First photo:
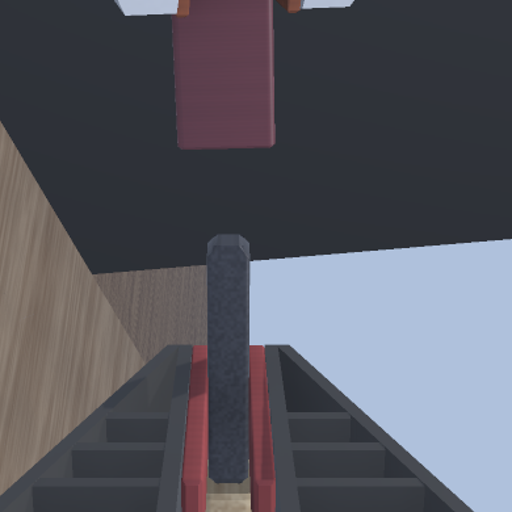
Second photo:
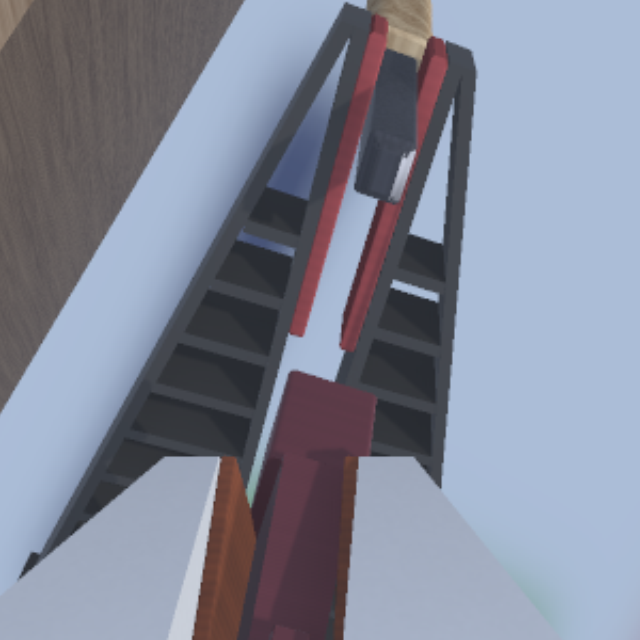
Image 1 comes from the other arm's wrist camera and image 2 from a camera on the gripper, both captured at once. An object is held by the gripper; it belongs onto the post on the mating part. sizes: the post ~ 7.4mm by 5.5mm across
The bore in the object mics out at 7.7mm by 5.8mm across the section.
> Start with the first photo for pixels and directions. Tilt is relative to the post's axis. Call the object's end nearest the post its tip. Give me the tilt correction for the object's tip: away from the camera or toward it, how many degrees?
Toward the camera, 1.6°

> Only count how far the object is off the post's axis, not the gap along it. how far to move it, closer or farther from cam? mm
farther, 22 mm

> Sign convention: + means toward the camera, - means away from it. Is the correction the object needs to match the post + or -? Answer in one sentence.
The correction is -.

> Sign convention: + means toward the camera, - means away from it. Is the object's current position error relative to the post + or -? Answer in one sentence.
The error is +.

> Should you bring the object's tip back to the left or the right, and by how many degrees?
The left, 1.7°

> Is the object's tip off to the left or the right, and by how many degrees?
The right, 1.7°

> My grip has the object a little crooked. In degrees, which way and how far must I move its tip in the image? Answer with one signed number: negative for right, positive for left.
1.7°
